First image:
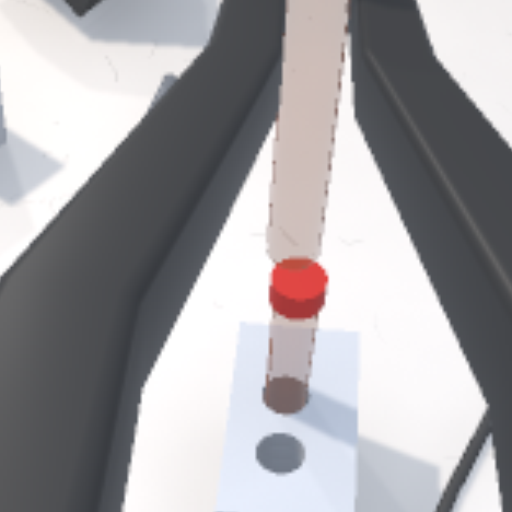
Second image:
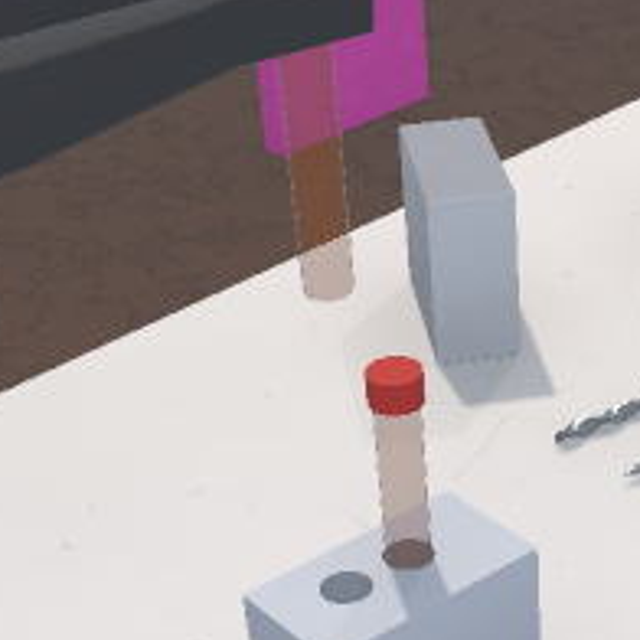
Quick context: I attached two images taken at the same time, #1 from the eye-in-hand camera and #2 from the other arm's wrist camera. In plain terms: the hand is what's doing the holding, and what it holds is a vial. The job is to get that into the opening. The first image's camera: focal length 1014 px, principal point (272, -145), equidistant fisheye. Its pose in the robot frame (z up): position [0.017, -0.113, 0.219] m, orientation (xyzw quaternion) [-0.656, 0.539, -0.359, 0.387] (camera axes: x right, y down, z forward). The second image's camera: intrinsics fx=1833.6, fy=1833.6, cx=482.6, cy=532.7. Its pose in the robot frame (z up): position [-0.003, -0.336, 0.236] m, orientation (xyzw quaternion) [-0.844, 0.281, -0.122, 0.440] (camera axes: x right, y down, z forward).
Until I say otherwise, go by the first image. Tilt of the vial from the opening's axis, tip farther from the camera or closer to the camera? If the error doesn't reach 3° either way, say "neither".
neither

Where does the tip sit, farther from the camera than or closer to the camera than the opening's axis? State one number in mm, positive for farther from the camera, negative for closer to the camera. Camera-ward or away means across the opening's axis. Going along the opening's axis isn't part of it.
+3.8

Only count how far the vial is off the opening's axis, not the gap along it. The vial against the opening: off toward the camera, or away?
away
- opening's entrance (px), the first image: (280, 453)
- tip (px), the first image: (293, 252)
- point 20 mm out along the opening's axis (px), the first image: (287, 399)
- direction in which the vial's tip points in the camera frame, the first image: [-0.05, 0.90, 0.44]
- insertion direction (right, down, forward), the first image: [-0.05, 0.90, 0.44]
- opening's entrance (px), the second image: (346, 587)
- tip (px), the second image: (328, 290)
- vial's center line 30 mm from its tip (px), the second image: (310, 113)
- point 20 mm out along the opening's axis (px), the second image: (336, 494)
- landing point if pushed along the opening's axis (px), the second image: (357, 574)
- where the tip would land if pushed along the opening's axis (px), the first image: (273, 436)
